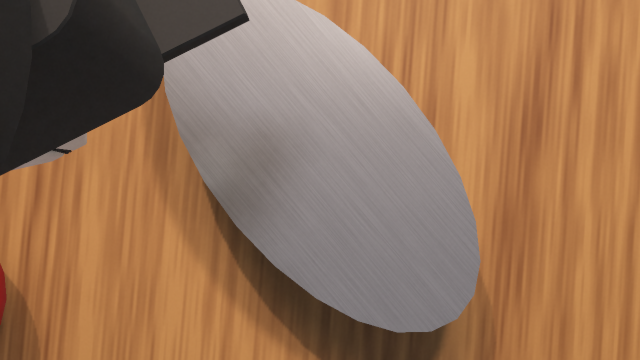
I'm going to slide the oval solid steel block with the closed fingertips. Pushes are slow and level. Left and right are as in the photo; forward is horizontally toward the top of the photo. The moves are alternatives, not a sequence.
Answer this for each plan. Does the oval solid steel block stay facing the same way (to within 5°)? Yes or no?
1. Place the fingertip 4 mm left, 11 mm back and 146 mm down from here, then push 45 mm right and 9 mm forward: Yes
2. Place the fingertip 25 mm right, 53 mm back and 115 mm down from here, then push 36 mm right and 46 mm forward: Yes
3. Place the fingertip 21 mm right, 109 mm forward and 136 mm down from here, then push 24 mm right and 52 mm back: Yes
